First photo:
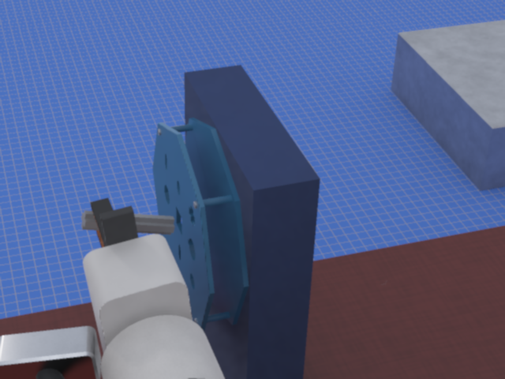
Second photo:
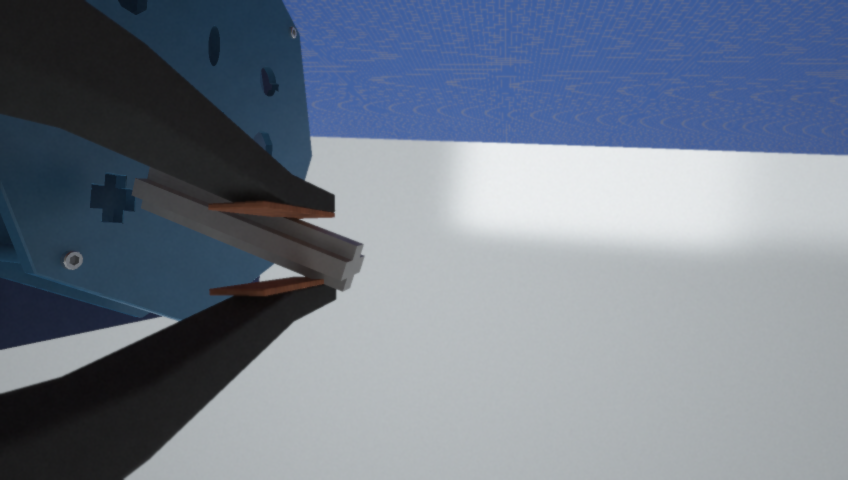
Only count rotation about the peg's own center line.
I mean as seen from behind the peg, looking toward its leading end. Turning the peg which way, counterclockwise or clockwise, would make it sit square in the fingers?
Clockwise
